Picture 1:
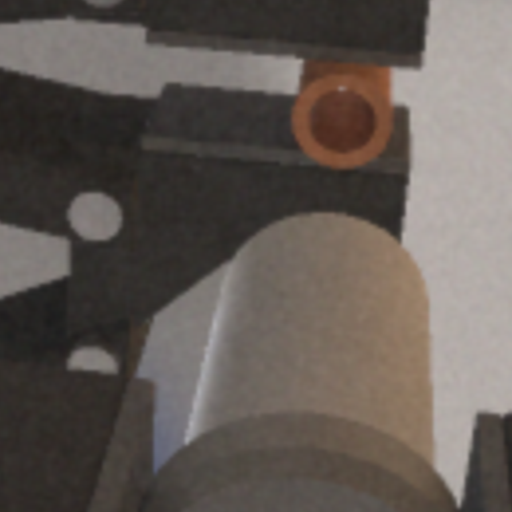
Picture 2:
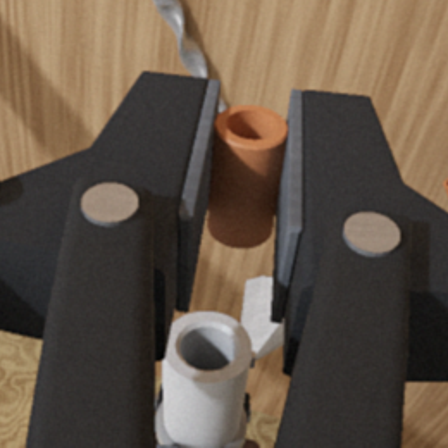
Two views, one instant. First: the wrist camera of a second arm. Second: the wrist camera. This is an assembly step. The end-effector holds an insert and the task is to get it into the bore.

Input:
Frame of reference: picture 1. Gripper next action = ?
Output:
Move the insert 2.7 mm away from the viewer. Then push it straight in.
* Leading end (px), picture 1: (342, 121)
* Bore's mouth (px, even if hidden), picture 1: (324, 308)
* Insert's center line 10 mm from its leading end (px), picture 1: (346, 81)
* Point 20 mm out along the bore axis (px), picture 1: (336, 186)
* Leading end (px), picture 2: (240, 225)
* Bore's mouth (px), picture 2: (207, 346)
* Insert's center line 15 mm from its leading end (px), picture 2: (251, 126)
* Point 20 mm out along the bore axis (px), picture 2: (214, 260)
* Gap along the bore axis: 27.0 mm
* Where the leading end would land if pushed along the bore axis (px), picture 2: (225, 348)
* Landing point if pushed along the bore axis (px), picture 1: (327, 270)

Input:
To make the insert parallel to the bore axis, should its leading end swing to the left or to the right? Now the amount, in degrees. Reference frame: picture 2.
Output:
0 degrees
